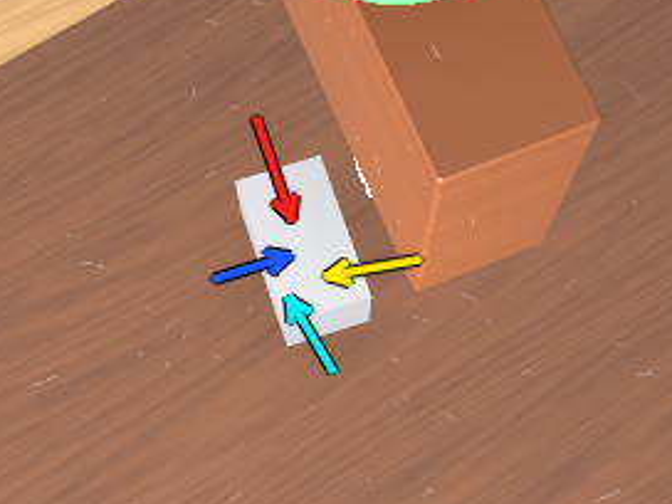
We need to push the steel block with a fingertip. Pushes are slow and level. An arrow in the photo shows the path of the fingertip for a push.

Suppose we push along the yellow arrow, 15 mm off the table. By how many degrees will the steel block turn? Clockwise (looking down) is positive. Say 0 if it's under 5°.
17
